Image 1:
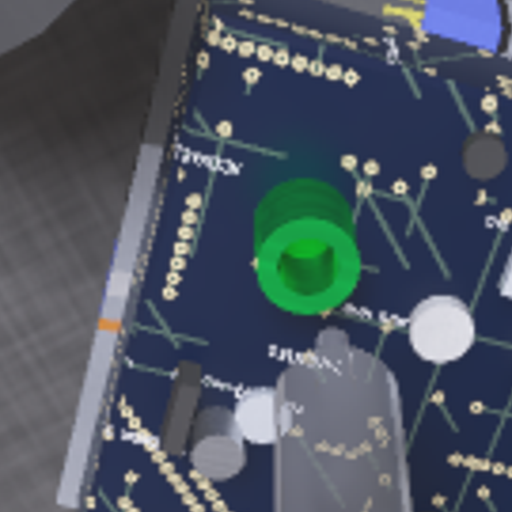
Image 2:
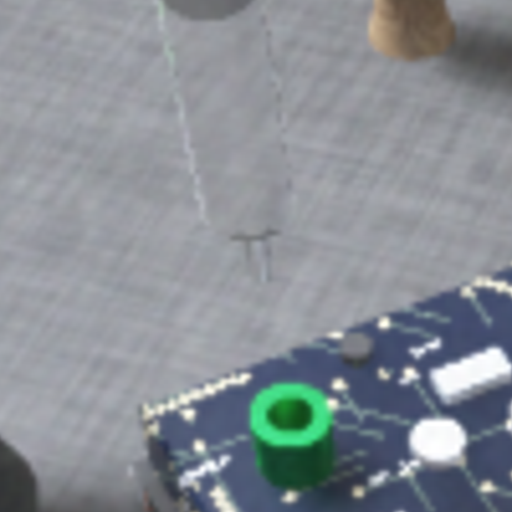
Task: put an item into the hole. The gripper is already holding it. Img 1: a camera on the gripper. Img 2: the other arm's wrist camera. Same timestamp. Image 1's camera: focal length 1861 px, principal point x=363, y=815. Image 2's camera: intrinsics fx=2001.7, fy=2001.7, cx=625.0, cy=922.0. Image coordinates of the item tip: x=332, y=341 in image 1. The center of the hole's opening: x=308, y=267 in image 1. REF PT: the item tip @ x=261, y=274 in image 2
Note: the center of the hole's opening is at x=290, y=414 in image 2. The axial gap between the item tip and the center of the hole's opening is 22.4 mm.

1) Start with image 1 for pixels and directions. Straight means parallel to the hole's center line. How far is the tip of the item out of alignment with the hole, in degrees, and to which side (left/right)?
2 degrees, right
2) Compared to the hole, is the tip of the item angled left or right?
Right.
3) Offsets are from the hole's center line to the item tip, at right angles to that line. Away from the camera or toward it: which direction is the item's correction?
Away from the camera.
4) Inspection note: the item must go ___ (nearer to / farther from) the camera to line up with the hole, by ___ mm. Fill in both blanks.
Farther from, 3.7 mm
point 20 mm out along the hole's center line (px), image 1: x=319, y=363
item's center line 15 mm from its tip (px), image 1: x=337, y=422
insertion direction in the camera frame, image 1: [-0.08, -0.69, 0.72]
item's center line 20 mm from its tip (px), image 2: x=239, y=152
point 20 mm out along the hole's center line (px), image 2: x=277, y=309
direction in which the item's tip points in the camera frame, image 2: [-0.03, 0.44, 0.90]
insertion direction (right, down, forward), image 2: [-0.06, 0.46, 0.89]
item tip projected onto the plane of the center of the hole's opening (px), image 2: x=277, y=395
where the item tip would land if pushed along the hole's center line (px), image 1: x=318, y=233
